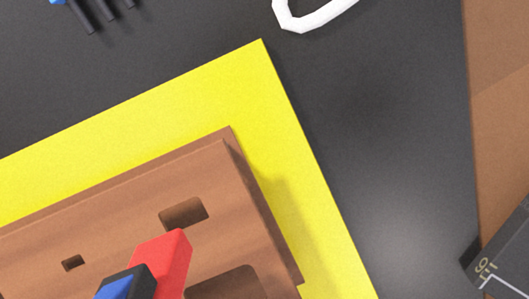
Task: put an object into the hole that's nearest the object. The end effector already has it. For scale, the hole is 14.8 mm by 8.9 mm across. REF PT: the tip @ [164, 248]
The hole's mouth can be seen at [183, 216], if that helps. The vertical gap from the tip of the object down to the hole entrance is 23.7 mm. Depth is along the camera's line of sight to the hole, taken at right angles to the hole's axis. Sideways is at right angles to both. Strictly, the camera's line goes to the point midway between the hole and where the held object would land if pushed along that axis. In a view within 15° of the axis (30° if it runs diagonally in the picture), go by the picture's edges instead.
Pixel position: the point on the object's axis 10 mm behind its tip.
[157, 269]

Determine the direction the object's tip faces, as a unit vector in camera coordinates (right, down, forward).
[0.00, -0.34, 0.94]

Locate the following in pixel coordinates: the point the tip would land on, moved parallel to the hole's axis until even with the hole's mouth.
[180, 216]

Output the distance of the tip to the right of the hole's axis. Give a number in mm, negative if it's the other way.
-0.7

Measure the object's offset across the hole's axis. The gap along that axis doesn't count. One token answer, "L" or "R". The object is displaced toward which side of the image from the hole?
L

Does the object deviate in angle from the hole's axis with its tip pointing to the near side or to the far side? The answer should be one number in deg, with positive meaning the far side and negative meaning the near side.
-4

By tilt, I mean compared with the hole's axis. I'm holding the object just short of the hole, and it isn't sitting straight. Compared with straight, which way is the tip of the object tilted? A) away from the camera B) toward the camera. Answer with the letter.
B

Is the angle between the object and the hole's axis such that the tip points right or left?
Left

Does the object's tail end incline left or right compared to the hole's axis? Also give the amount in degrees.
4° right
